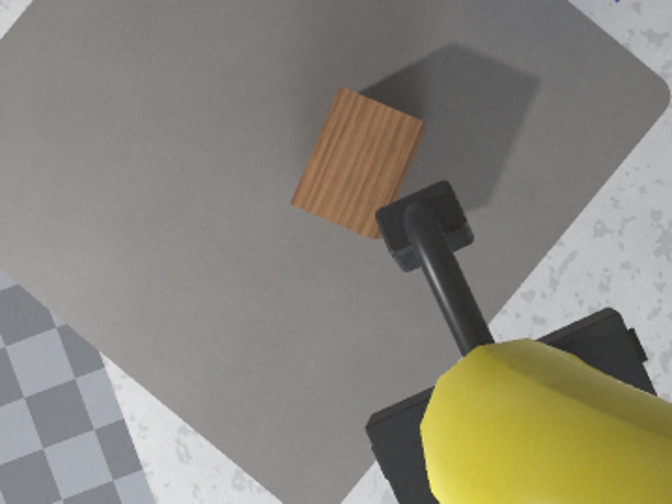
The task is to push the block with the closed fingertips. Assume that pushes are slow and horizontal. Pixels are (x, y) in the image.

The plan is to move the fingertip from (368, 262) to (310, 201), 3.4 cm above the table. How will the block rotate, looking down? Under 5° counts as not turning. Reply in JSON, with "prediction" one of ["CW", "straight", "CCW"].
{"prediction": "CW"}
